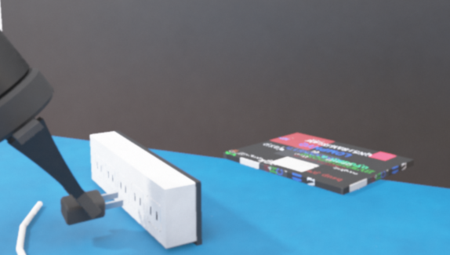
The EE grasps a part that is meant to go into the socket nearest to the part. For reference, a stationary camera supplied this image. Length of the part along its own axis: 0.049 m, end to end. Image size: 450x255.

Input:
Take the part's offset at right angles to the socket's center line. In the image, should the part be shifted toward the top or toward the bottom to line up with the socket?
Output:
Toward the bottom
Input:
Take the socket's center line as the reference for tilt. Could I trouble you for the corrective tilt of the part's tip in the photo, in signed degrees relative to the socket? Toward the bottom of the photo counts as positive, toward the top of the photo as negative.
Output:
+2°
